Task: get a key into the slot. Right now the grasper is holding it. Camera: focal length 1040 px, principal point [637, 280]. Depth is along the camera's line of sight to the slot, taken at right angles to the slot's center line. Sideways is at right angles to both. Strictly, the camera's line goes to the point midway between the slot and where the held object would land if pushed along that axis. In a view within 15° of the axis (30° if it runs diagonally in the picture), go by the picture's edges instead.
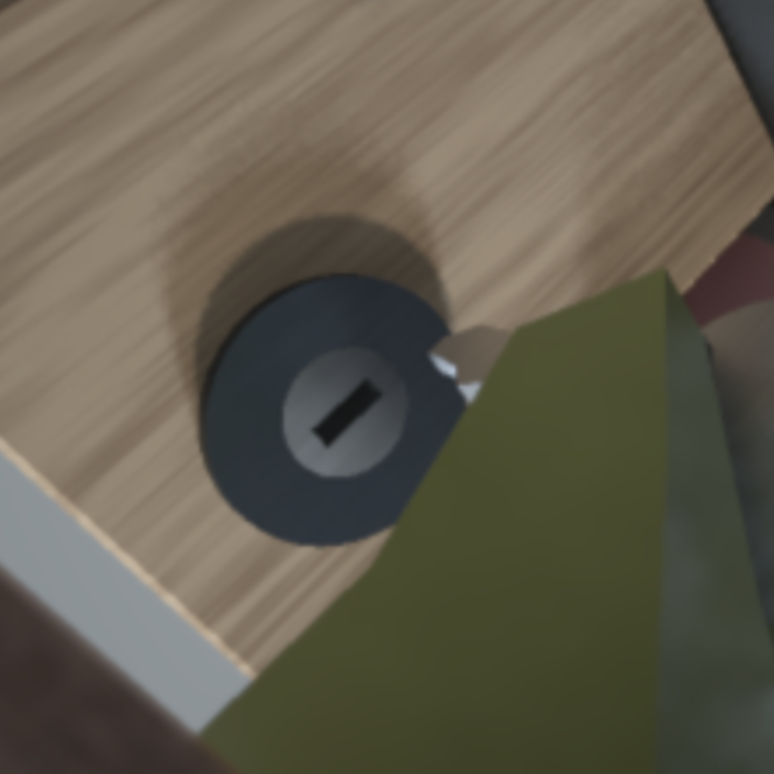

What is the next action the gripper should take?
Move the key 8.5 mm toward the bottom of the picture and 0.9 mm to the near side. Then slide it straight in.
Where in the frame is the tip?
[442, 354]
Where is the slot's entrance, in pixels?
[347, 411]
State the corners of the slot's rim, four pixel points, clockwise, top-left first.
[310, 429], [368, 376], [383, 394], [326, 448]
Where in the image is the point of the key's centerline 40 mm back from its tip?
[744, 447]
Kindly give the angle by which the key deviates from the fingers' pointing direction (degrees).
46.6°
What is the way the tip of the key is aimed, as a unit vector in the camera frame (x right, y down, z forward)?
[-0.64, -0.10, 0.77]
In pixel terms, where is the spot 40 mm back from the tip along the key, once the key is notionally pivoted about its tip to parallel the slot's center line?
[744, 447]
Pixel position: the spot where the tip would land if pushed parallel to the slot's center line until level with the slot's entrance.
[387, 337]
